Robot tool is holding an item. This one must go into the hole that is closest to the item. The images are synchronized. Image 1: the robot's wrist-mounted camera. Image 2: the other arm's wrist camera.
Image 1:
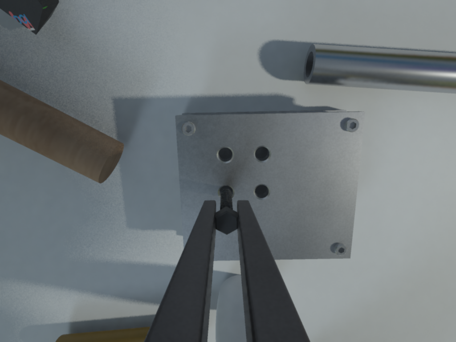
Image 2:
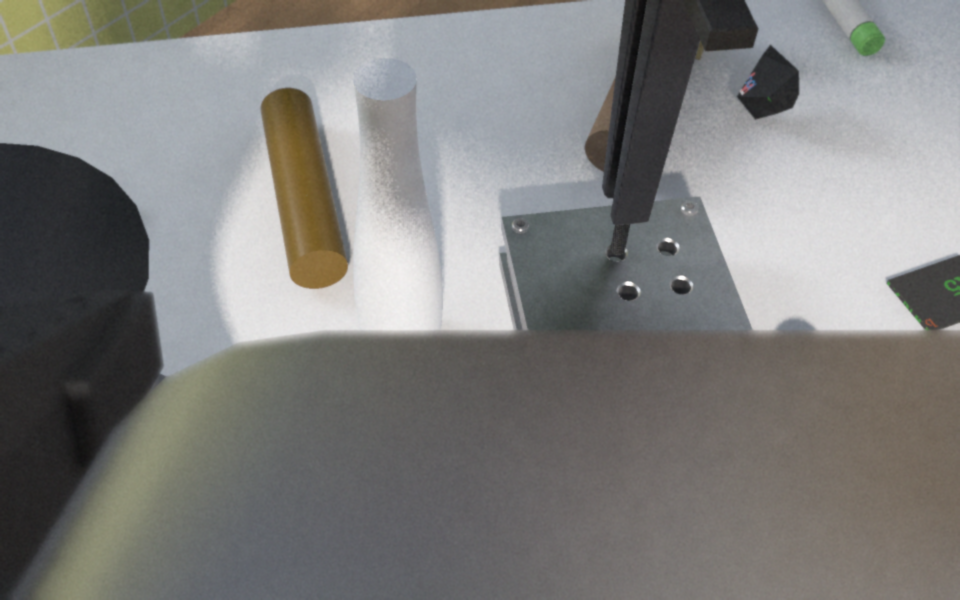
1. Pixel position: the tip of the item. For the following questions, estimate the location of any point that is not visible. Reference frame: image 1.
(226, 193)

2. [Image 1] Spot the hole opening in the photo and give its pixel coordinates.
(226, 192)

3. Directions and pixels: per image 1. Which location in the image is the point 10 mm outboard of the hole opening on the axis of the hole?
(226, 200)

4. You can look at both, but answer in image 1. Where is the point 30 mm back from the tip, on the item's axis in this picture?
(226, 221)

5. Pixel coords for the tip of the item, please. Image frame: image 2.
(617, 249)

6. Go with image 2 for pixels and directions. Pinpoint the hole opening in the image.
(616, 252)

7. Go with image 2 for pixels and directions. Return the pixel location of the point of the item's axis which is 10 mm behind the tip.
(621, 229)

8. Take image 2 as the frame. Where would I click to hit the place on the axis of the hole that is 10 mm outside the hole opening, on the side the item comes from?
(620, 232)

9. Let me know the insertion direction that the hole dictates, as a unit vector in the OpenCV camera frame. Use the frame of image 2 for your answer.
[-0.02, 0.61, 0.79]

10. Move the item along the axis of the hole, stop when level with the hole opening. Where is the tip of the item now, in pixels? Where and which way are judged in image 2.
(617, 252)

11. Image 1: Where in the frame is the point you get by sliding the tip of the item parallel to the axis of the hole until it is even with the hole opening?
(226, 192)

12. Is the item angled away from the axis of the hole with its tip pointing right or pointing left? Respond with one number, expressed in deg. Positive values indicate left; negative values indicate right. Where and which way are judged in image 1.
0

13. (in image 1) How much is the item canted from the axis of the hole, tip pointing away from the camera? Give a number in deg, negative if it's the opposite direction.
0

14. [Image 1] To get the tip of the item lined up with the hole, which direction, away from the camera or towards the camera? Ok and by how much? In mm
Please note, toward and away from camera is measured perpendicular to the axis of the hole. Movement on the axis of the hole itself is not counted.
away, 0.2 mm

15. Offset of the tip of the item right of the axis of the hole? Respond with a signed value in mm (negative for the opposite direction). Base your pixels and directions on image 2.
0.2
